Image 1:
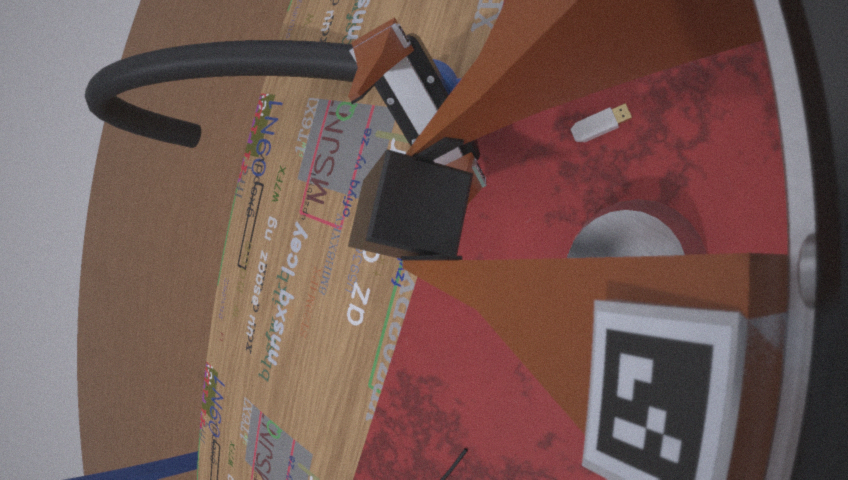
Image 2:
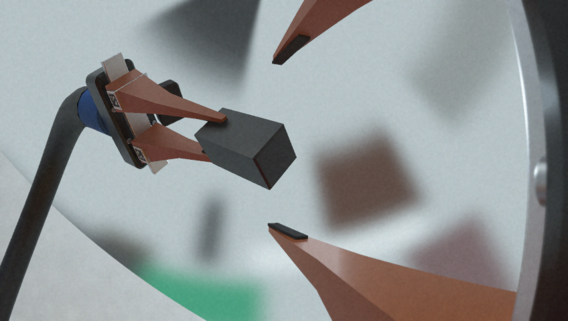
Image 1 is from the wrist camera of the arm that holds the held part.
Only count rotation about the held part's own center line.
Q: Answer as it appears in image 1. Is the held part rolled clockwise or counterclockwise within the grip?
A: clockwise
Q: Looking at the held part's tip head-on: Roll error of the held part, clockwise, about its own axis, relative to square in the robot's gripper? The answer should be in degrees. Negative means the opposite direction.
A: -11
